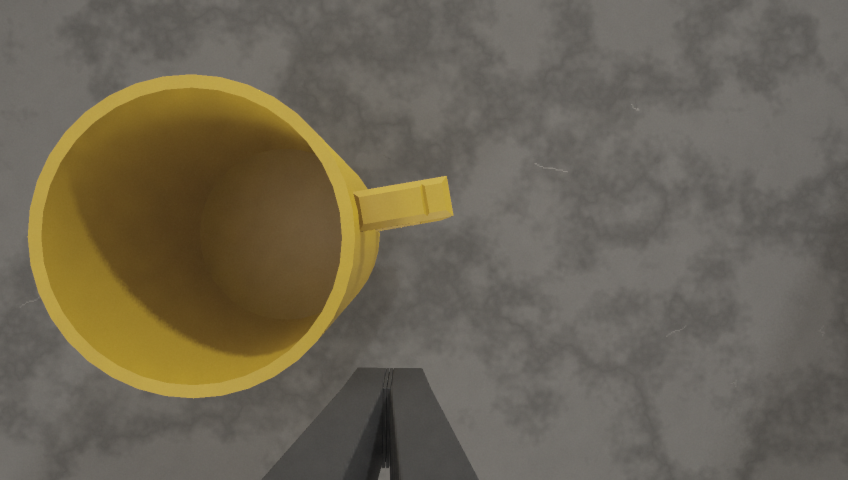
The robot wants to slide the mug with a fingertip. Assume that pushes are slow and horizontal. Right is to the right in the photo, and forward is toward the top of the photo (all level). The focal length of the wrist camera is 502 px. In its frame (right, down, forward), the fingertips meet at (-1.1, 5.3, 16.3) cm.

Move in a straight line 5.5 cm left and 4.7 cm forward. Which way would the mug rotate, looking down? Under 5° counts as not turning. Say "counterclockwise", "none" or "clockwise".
clockwise

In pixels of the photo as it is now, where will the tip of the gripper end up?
(216, 260)

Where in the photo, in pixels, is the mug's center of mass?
(275, 232)
